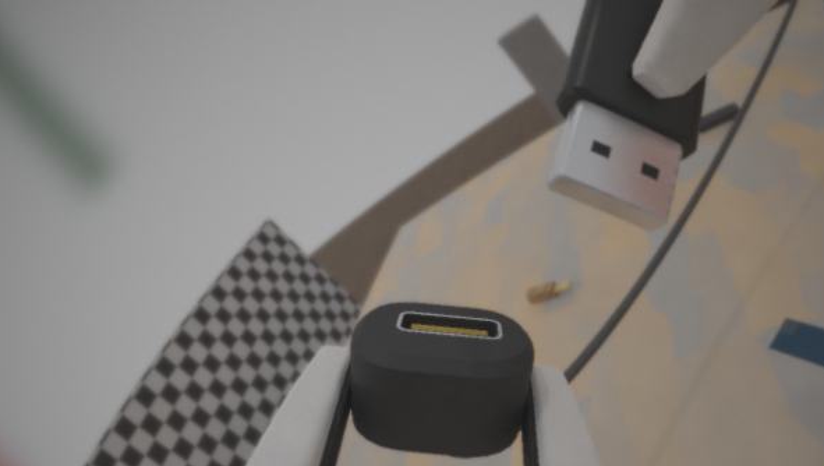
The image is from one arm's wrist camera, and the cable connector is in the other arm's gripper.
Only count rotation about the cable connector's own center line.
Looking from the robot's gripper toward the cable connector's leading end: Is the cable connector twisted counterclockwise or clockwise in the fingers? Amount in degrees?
clockwise, 4°
